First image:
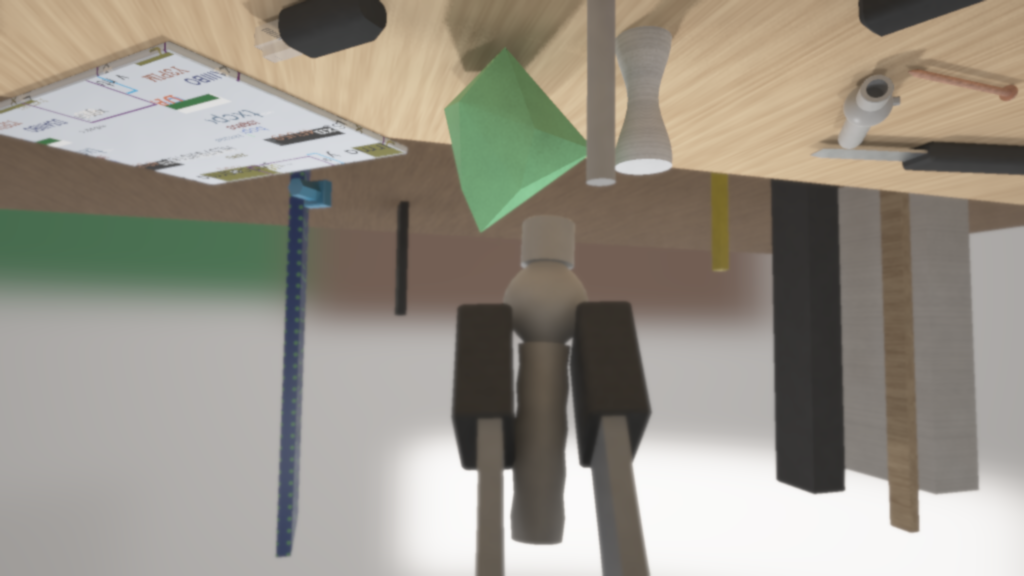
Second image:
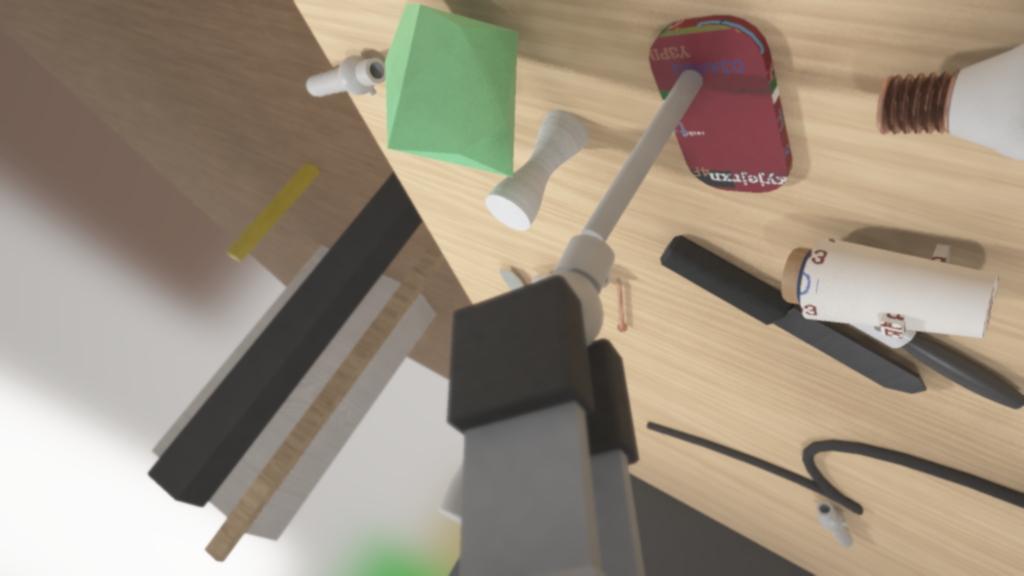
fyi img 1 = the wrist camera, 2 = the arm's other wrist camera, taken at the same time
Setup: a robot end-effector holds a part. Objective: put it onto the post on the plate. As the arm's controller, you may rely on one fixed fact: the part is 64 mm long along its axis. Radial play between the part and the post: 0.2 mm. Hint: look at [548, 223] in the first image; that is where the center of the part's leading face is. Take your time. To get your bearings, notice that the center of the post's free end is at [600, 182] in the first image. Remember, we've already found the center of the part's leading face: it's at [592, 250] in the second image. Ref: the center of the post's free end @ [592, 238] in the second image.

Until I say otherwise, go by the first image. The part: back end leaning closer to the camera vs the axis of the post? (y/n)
Yes
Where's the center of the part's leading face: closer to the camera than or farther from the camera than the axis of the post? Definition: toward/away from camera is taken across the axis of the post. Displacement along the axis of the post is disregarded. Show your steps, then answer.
The first image: leading end at [548, 223], post at [600, 182]
The second image: leading end at [592, 250], post at [592, 238]
Let g be the gap along the axis, d the offset away from the first image's camera, and s the offset to the right in the first image
s ≈ -11.7 mm
In the first image it looks 8.4 mm out along the axis: 0.97 g + 0.24 d + 0.01 s = 8.4
In the second image it looks 1.4 mm across the axis (right is positive): -0.68 d + 0.73 s = 1.4
Solving: g = 12.4 mm, d = -14.6 mm
=> Closer
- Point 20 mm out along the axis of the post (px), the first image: [600, 265]
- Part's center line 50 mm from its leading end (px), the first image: [539, 465]
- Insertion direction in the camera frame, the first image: [0.01, -1.00, 0.07]
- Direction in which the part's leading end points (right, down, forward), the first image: [0.05, -0.97, 0.22]
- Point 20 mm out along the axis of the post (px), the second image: [555, 298]
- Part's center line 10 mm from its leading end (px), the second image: [575, 284]
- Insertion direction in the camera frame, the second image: [0.52, -0.79, 0.33]
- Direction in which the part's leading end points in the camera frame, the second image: [0.42, -0.78, 0.45]
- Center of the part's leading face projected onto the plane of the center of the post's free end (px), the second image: [617, 209]
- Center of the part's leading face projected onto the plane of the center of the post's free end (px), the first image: [549, 166]
